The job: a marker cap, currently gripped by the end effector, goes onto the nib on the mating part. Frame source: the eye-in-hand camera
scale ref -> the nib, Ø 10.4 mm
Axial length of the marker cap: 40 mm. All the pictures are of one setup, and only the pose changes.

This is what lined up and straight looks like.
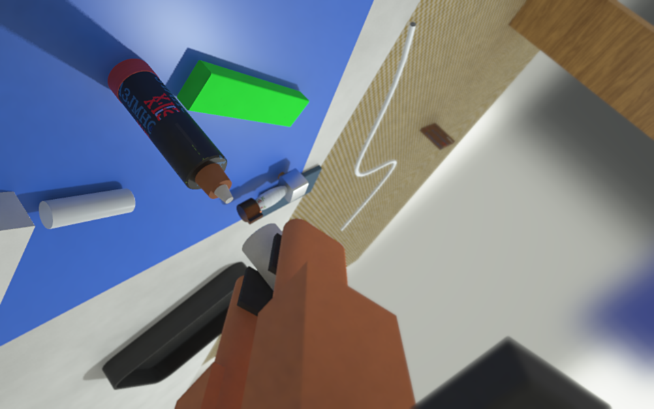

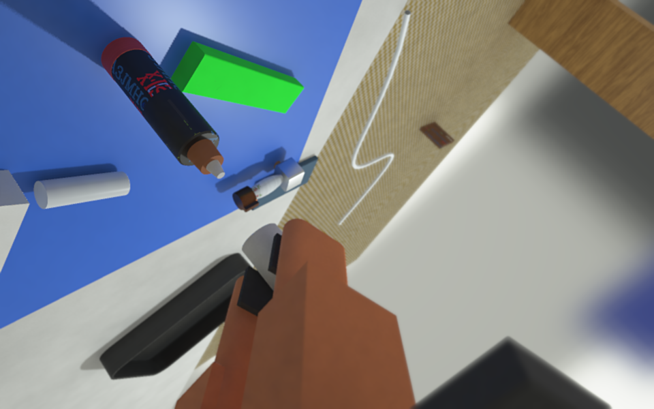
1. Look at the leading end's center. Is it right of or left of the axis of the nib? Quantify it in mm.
left, 3.2 mm

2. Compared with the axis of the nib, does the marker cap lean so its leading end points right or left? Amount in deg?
0 deg

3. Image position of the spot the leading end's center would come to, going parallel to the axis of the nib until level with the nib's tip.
(215, 182)

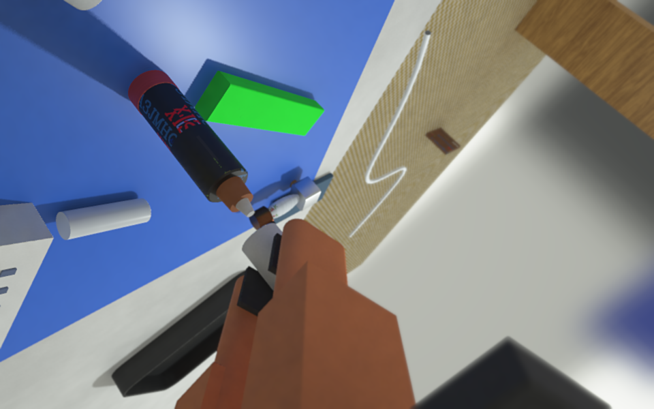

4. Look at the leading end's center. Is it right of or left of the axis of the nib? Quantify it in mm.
left, 2.7 mm

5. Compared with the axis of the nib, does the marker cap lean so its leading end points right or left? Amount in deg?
0 deg

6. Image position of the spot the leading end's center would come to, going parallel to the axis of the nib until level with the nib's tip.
(244, 218)

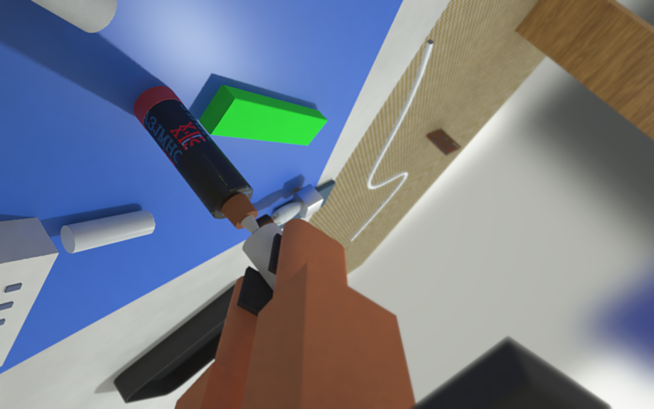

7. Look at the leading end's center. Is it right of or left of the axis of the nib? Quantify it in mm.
left, 0.2 mm

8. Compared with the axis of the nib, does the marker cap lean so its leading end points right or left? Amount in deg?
0 deg

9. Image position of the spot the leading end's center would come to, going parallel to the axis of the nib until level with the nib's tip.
(254, 229)

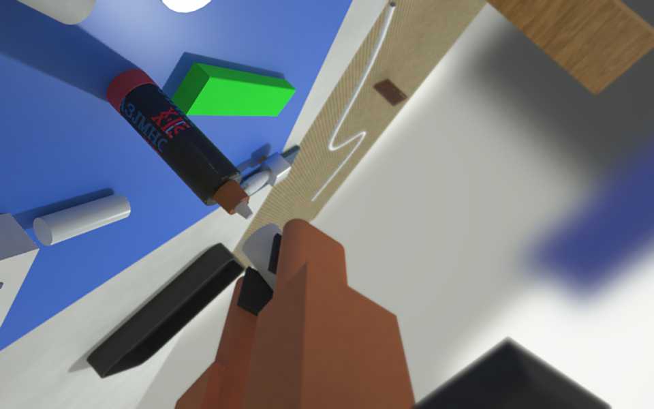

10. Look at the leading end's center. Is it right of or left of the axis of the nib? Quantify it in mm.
left, 2.6 mm

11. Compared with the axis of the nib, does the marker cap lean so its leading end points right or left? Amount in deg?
right, 4 deg

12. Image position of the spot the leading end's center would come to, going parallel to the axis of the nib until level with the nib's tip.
(242, 219)

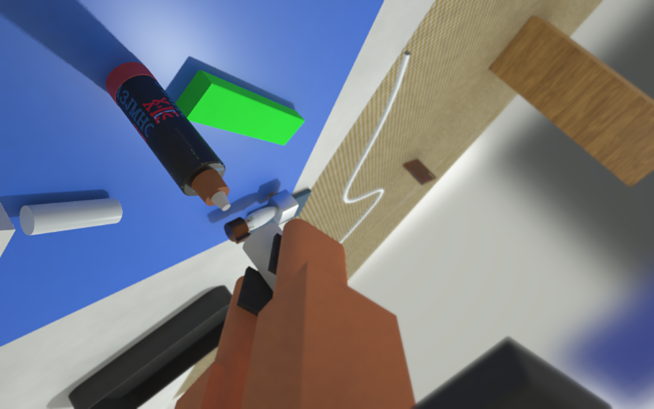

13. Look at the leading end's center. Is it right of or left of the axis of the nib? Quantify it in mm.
right, 2.9 mm

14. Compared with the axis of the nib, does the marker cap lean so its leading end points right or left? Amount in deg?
right, 1 deg

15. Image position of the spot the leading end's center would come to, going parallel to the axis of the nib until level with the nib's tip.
(237, 207)
